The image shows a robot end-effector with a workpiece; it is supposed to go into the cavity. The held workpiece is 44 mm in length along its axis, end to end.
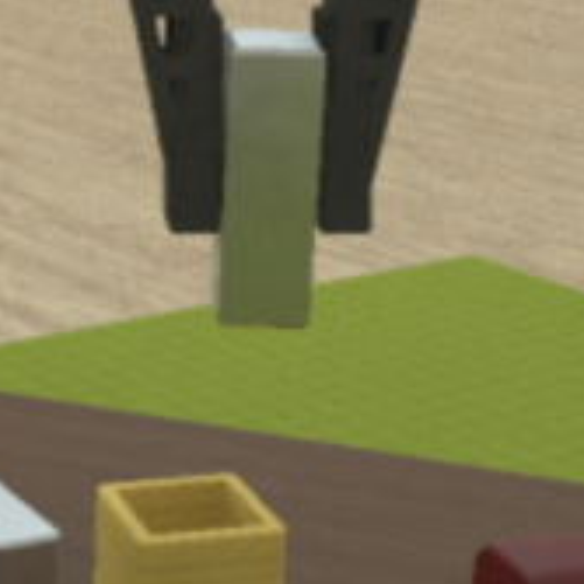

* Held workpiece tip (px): [258, 313]
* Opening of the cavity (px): [189, 506]
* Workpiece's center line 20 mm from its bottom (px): [265, 189]
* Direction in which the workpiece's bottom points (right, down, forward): [-0.04, 0.98, 0.18]
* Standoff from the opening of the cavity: 31.5 mm
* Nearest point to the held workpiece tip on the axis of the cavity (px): [195, 312]
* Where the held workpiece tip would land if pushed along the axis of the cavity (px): [251, 507]
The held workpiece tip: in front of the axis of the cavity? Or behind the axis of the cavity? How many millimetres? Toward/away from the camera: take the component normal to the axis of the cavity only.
1.1 mm behind
